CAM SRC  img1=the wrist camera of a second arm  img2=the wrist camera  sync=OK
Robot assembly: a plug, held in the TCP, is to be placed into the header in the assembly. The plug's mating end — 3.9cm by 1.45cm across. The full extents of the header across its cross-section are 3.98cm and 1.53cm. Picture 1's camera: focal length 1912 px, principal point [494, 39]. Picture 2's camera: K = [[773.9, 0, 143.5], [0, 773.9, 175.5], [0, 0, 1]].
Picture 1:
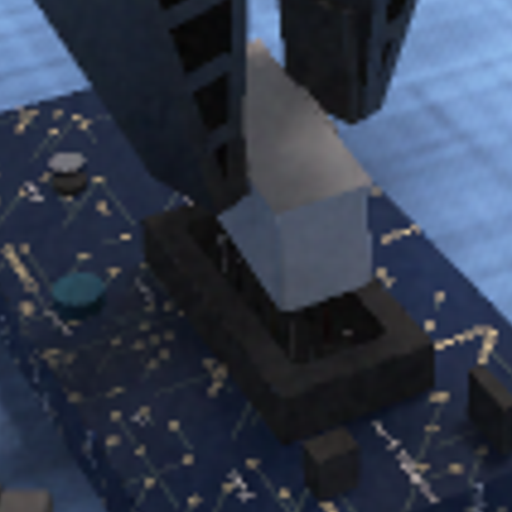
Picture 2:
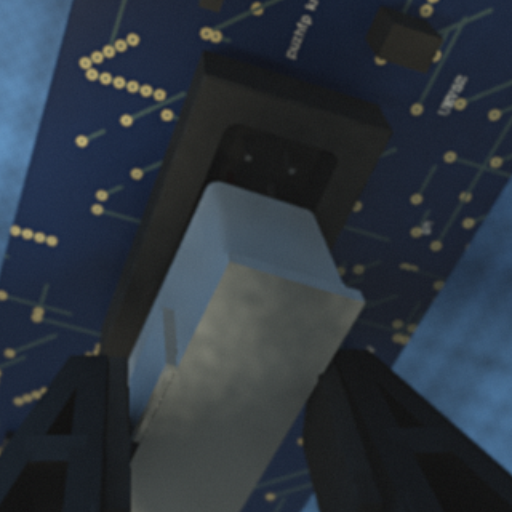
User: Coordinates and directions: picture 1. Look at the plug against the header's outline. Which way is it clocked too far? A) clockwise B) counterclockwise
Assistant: A
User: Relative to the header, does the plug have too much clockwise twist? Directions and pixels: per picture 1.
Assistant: Yes.
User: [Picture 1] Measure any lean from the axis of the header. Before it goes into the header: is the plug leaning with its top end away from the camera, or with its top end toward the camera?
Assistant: toward
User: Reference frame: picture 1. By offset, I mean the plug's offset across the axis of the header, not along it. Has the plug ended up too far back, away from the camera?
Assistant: Yes
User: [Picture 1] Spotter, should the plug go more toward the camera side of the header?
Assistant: Yes
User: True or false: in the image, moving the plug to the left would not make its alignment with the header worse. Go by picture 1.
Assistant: False
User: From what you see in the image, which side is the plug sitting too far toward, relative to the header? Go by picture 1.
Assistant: The left
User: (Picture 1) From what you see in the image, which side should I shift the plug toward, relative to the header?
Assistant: The right
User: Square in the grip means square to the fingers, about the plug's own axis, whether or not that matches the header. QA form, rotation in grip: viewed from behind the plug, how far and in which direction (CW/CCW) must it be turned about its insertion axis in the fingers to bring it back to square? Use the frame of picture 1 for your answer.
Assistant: 21° CCW
